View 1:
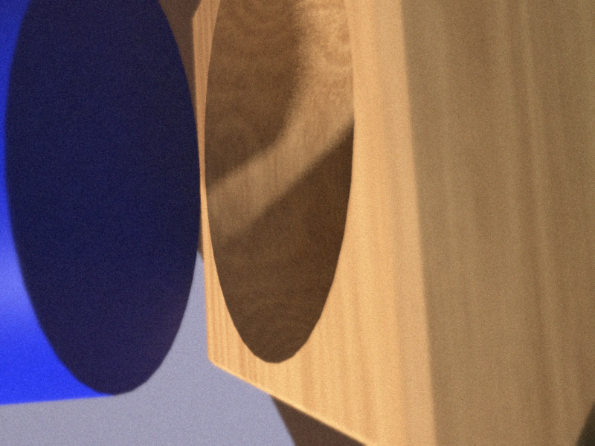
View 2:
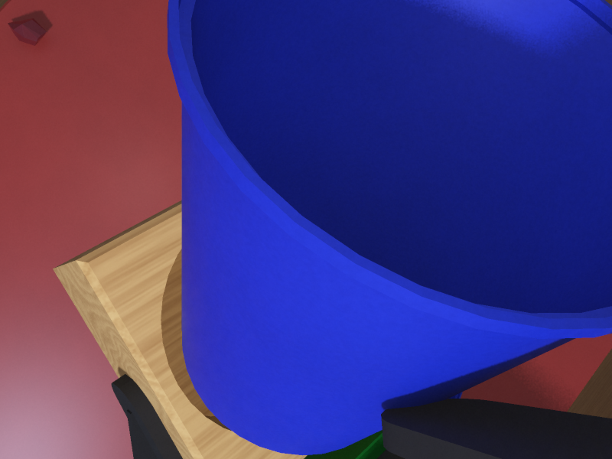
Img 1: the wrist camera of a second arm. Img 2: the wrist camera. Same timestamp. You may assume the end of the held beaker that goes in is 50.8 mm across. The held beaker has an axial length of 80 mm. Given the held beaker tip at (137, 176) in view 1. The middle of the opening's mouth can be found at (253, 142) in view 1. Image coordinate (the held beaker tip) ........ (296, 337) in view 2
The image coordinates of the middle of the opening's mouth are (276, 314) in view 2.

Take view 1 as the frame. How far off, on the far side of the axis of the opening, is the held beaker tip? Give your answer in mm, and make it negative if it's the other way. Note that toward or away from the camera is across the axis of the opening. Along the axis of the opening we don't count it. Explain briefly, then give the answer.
View 1: tip at (137, 176), opening at (253, 142)
View 2: tip at (296, 337), opening at (276, 314)
Let g be the gap along the axis, d the offset away from view 1's camera, and s the offset downward in view 1
s ≈ 4.6 mm
In view 1 it looks 13.9 mm out along the axis: 0.95 g + 0.3 d - 0.01 s = 13.9
In view 2 it looks 4.9 mm across the axis (down is positive): -0.93 d + 0.37 s = 4.9
Solving: g = 15.8 mm, d = -3.4 mm
Final answer: -3.4
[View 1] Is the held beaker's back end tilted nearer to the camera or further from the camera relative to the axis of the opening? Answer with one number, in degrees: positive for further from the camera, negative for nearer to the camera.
30
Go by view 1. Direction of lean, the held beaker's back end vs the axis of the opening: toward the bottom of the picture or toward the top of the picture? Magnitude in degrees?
3 degrees down
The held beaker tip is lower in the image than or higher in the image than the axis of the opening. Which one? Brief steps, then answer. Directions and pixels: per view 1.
Tip at (137, 176), opening at (253, 142)
Gap along the axis ≈ 15.7 mm
Pushed straight in, it lands at (261, 177)
Its miss has a component of 34.8 px toward the bottom of the picture
Scale that way ≈ 7.53 px/mm
Offset = 34.8 / 7.53 = 4.6 mm
Final answer: lower
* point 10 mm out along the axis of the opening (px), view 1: (179, 140)
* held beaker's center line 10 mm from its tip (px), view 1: (60, 178)
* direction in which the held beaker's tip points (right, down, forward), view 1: [0.99, -0.01, -0.13]
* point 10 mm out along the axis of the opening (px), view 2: (296, 315)
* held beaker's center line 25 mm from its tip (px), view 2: (330, 283)
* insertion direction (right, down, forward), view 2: [-0.51, 0.11, 0.85]
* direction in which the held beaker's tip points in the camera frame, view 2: [-0.27, 0.55, 0.79]
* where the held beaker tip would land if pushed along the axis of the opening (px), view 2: (265, 334)
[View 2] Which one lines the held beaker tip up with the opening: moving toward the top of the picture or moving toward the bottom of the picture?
up
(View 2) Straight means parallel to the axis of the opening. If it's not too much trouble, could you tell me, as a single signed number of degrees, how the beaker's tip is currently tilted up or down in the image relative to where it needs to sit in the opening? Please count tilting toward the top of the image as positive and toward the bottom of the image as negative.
-26°
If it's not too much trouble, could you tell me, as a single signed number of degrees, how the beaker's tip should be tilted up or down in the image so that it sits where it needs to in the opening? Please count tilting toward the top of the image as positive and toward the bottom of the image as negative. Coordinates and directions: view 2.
+26°
